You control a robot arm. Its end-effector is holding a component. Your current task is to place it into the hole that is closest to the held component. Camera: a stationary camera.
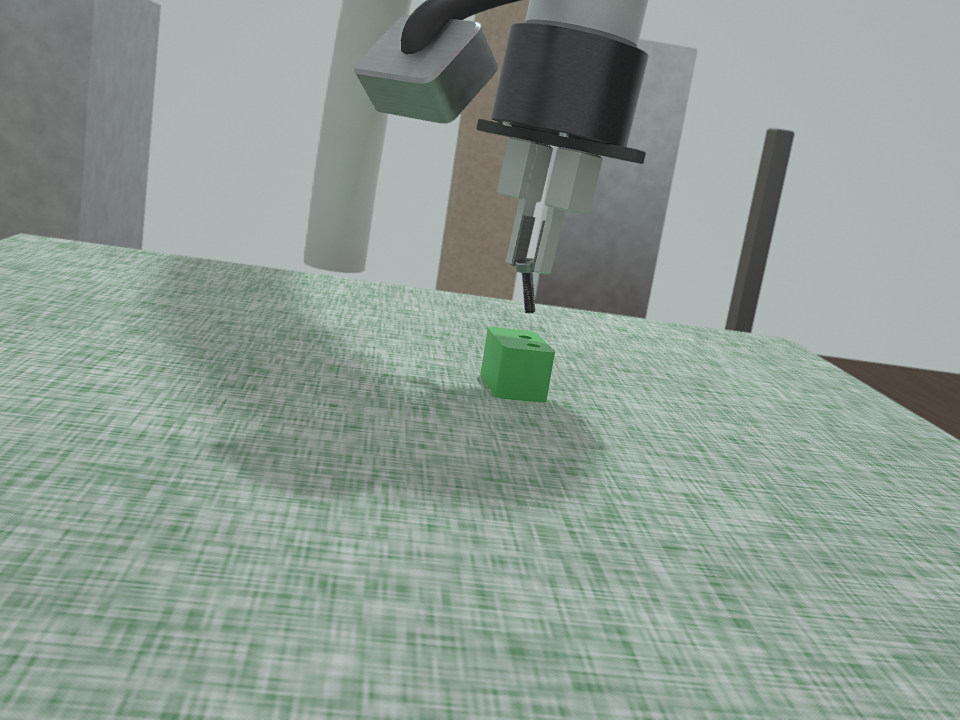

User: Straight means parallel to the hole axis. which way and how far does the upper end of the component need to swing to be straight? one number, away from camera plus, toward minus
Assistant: +9°

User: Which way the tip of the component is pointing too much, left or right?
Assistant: It points too much to the right.

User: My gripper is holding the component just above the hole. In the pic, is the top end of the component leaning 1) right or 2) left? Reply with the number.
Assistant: 2
